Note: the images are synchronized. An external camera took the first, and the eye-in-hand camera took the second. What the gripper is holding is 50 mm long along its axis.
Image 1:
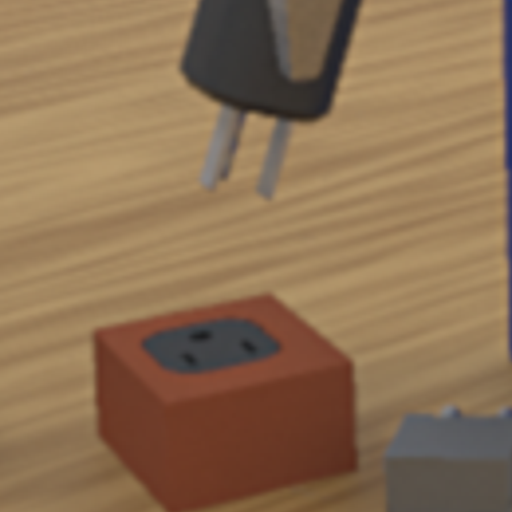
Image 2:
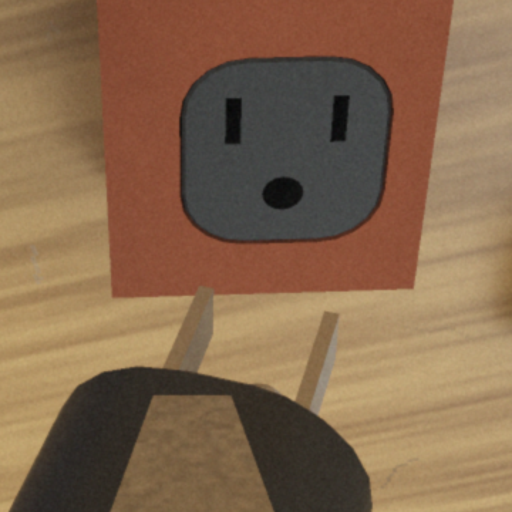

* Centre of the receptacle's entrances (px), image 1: [210, 345]
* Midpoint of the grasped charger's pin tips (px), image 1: [226, 185]
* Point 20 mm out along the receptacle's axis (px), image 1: [207, 252]
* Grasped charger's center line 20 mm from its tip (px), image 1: [253, 92]
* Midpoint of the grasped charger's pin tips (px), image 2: [266, 356]
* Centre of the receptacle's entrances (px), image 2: [284, 155]
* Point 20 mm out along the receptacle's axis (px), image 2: [302, 262]
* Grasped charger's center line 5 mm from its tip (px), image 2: [254, 391]
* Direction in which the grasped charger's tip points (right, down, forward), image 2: [0.29, -0.60, 0.74]
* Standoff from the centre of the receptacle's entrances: 33.0 mm
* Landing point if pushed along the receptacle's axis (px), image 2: [242, 164]
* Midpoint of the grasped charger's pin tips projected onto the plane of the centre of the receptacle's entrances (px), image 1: [232, 338]
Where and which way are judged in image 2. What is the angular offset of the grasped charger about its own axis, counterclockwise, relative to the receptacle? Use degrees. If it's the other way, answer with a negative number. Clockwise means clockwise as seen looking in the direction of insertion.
0
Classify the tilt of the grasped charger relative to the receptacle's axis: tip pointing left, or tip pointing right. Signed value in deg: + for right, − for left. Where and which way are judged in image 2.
19
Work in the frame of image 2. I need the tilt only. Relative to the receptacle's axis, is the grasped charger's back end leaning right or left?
Left
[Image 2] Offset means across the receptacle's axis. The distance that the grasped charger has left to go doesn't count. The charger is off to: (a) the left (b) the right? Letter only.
a
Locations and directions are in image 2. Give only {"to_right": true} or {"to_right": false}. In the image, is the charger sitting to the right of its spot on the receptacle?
{"to_right": false}
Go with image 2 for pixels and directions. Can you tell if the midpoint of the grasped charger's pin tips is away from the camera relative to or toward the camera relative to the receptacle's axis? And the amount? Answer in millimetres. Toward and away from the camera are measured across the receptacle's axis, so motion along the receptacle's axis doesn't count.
0.5 mm away
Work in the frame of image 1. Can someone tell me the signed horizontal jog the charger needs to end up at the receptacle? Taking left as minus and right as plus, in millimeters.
-4.4 mm
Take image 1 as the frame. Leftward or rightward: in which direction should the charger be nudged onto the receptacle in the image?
Leftward
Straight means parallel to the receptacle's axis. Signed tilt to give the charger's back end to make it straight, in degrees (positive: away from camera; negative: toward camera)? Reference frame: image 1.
-7°
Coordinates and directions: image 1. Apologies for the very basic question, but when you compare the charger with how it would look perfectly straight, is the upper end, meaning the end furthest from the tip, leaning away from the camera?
Yes
